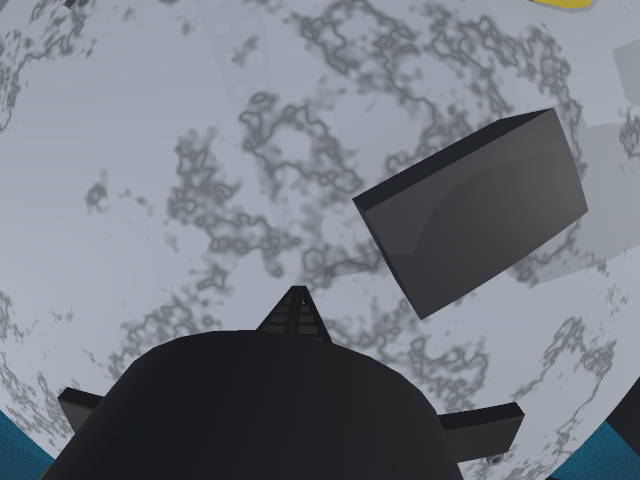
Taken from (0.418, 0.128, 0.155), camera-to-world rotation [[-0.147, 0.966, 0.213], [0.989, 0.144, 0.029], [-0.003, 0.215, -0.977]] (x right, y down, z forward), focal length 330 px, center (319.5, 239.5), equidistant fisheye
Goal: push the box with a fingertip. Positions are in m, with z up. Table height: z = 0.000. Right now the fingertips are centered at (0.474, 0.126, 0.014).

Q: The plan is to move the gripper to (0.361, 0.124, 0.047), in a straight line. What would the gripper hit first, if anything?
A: Nothing
